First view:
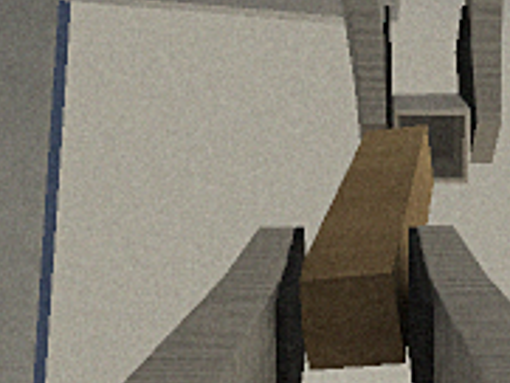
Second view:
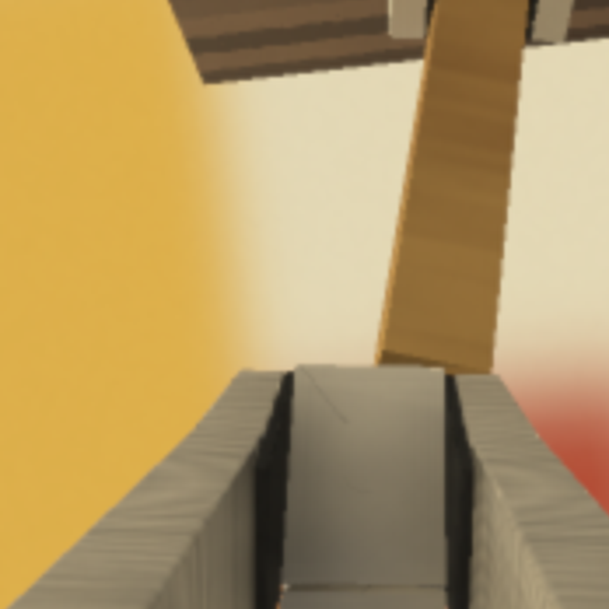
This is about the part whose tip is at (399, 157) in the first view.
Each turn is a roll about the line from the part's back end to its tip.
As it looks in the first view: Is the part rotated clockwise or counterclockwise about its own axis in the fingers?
counterclockwise
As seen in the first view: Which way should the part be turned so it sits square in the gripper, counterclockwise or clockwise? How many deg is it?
8° clockwise
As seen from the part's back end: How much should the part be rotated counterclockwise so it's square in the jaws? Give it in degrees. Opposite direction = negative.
-8
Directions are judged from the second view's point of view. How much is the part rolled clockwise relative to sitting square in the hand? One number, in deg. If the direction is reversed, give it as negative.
+8
